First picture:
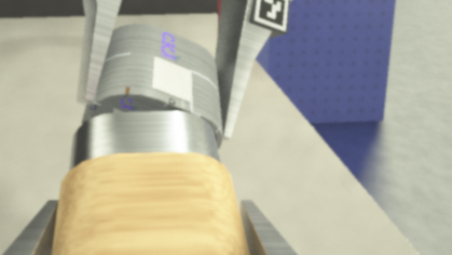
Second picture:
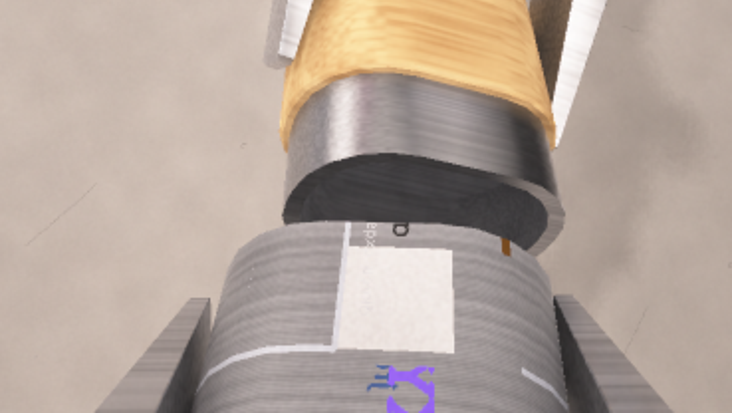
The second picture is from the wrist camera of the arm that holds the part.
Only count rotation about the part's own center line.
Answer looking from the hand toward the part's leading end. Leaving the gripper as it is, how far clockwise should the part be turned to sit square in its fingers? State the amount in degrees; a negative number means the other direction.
3
